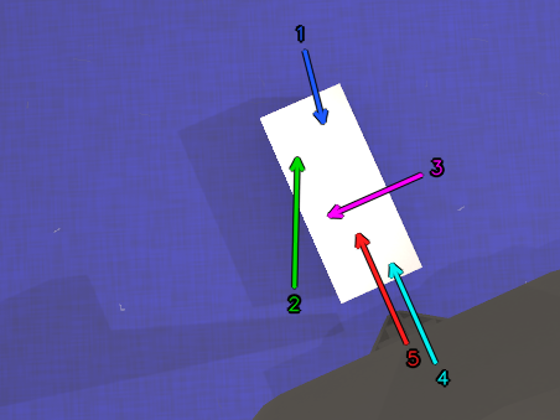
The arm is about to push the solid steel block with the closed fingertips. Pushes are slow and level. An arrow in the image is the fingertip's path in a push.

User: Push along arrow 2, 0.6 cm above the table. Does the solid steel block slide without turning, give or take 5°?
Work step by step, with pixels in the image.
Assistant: The push goes from (294, 286) to (297, 159).
In the image, it goes mostly up.
The center of mass is at (340, 193).
The push's line passes left of the center of mass.
Pushing up, left of the center of mass, turns it clockwise.
Answer: No
